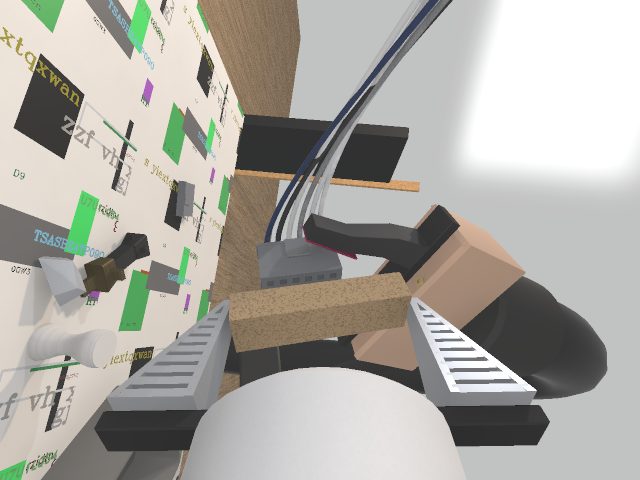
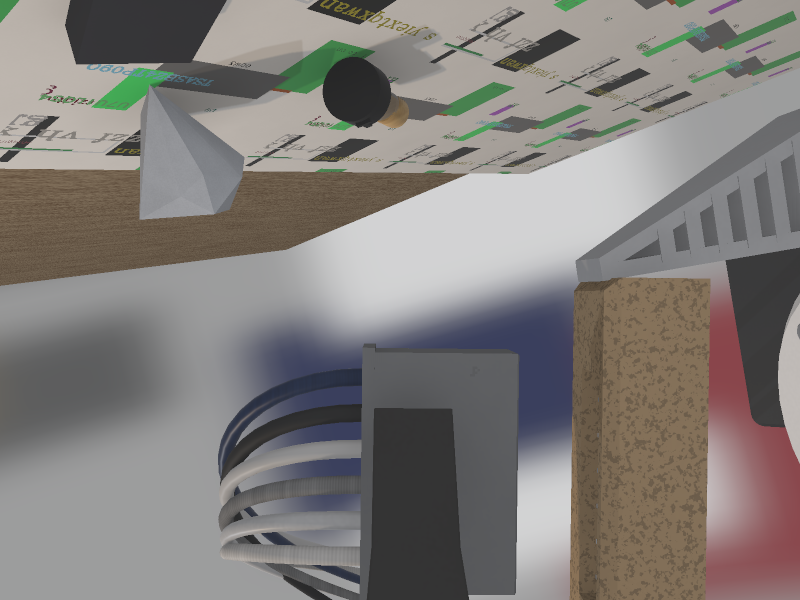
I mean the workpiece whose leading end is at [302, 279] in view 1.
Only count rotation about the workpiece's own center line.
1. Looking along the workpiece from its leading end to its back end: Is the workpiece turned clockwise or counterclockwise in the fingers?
counterclockwise

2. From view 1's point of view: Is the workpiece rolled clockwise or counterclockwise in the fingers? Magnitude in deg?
31° counterclockwise

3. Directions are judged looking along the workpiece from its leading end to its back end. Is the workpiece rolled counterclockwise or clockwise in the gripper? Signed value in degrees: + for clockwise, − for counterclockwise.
-31

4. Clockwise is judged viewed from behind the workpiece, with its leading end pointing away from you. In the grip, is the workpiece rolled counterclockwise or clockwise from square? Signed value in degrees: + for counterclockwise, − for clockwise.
-31
